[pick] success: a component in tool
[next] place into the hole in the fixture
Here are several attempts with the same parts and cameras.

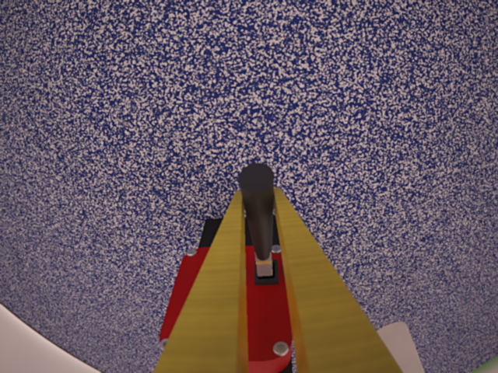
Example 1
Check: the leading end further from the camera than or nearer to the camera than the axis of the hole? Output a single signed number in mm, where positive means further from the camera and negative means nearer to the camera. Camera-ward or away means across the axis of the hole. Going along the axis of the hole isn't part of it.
0
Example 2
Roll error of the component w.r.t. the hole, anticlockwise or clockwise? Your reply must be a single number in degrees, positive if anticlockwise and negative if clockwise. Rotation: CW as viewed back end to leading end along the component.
0
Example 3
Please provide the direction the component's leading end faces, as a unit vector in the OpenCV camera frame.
[0.10, 0.85, 0.51]

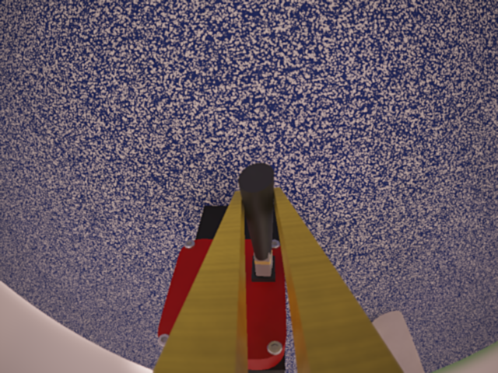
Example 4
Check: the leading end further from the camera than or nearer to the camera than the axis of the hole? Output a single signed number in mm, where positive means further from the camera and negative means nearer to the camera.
-2
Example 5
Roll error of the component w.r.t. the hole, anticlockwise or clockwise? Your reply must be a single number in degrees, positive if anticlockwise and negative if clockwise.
-6
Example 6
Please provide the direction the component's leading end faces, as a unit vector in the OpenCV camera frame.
[0.10, 0.85, 0.51]

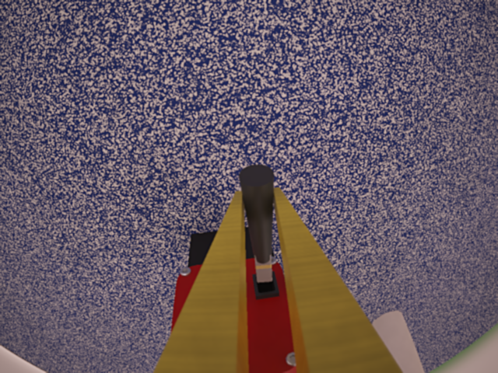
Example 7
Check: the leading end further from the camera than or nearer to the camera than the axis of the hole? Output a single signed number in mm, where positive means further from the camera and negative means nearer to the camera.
0
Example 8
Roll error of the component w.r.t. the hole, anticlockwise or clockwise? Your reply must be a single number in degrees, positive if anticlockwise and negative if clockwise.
-5
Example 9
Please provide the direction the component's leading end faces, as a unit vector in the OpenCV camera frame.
[0.09, 0.91, 0.41]

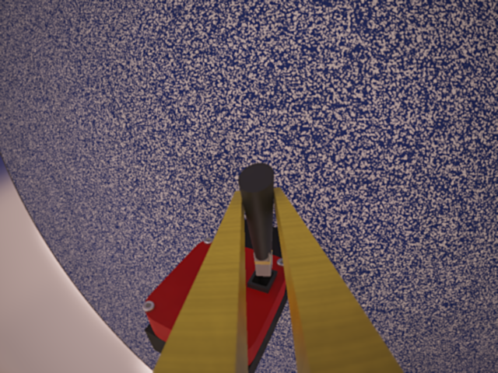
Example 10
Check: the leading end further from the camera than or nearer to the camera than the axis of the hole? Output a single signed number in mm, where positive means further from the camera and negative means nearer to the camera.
-2
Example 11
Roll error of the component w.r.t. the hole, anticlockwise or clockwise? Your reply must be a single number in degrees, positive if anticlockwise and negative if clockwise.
+15
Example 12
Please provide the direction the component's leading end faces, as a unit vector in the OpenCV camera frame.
[0.10, 0.85, 0.51]

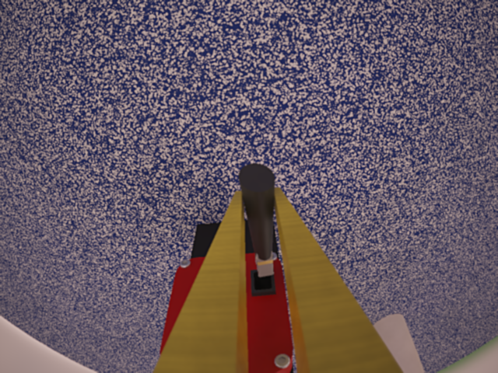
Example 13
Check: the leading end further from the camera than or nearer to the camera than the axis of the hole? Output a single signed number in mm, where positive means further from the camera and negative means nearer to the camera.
+5
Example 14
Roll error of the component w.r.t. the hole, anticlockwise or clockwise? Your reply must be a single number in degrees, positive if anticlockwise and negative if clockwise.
+7
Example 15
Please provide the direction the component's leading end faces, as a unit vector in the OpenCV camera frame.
[0.10, 0.85, 0.51]

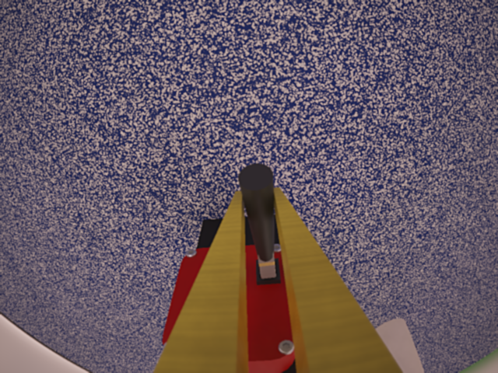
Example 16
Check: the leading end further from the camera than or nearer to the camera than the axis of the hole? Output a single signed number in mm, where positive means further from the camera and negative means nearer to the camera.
-2
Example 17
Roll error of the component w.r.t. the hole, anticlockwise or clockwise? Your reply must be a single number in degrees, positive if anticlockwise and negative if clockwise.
+1
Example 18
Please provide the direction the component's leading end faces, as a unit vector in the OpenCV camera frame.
[0.13, 0.87, 0.47]

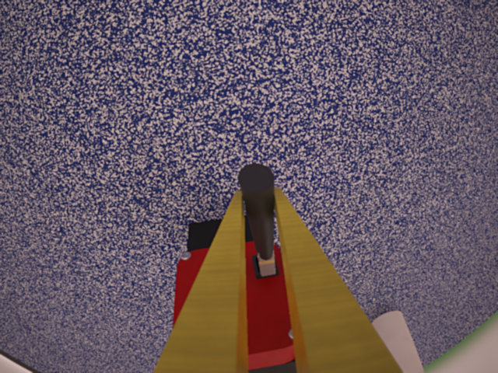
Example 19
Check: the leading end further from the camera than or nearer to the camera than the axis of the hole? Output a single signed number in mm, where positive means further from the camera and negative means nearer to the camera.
-5
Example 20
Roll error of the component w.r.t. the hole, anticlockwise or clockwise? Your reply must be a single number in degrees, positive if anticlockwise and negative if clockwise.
-2
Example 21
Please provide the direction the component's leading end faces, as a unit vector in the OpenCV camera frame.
[0.13, 0.85, 0.51]

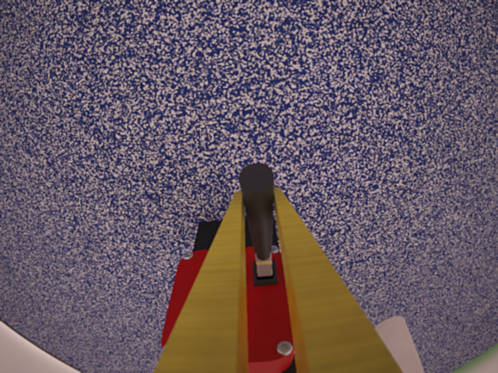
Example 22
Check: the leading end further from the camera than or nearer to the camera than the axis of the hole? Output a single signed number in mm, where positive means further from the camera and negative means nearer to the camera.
0
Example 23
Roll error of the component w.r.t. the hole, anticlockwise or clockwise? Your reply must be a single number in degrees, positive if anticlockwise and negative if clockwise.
0
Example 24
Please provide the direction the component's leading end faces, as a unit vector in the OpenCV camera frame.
[0.10, 0.85, 0.51]
